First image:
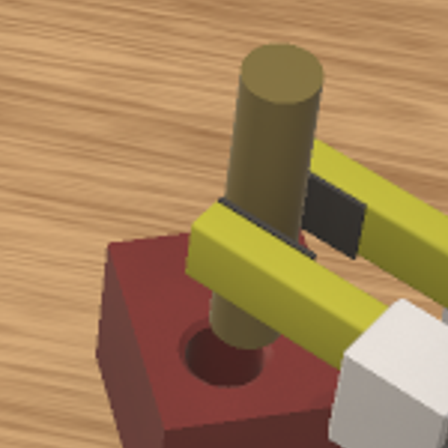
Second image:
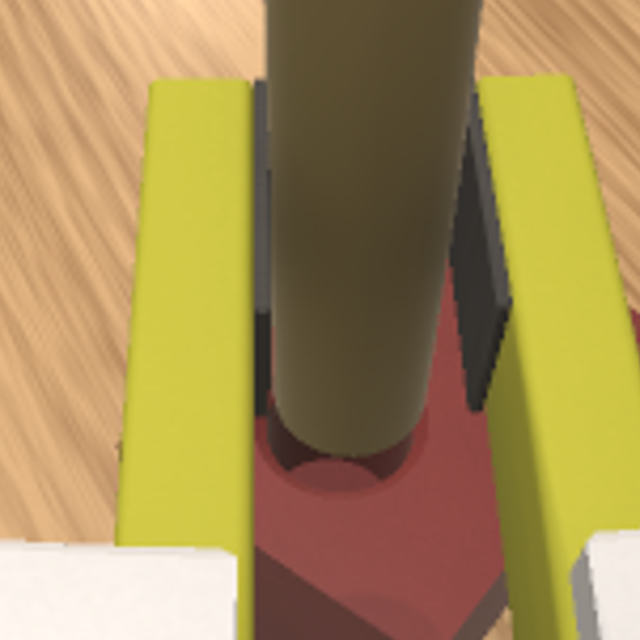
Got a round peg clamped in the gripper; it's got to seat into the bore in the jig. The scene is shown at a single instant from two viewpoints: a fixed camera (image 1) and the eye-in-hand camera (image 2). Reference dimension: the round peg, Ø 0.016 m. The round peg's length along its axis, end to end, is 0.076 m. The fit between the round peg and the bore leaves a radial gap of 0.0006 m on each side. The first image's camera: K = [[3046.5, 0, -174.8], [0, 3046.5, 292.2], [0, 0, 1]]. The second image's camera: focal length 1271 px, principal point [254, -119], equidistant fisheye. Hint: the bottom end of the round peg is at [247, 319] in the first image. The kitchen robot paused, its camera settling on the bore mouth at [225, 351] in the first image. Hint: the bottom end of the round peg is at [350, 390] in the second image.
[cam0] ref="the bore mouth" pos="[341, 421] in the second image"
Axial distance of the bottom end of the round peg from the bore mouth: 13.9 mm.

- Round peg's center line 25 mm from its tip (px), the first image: [258, 243]
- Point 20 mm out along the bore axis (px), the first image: [235, 291]
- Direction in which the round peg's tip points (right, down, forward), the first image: [0.02, 0.63, 0.77]
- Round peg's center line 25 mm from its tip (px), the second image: [359, 252]
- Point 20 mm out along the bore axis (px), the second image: [351, 329]
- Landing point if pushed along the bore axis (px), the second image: [343, 450]
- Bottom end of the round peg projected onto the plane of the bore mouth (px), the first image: [240, 360]
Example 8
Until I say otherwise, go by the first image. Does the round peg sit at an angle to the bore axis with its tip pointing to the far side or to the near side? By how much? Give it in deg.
1 degree to the far side
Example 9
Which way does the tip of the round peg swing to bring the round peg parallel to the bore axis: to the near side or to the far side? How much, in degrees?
1 degree to the near side
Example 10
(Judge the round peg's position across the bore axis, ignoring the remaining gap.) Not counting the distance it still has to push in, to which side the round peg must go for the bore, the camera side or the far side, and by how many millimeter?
To the far side, 2 mm.
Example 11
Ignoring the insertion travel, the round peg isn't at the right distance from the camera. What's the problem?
It's too close to the camera.
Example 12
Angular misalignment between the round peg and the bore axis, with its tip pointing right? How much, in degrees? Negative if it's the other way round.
+1
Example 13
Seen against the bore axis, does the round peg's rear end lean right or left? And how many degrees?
1 degree left
